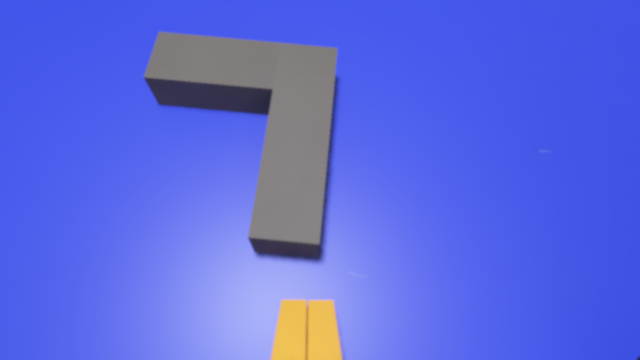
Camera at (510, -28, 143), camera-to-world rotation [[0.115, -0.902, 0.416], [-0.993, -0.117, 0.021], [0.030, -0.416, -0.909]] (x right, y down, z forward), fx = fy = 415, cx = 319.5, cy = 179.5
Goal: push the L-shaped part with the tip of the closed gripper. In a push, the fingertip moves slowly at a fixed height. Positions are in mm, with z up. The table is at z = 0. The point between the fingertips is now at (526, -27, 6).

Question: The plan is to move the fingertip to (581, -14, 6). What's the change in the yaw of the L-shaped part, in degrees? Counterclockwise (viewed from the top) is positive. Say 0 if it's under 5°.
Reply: 7

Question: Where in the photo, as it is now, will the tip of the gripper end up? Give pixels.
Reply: (291, 156)

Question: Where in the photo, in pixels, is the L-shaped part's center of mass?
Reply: (266, 116)

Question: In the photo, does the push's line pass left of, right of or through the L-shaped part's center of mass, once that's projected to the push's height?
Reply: Right of it
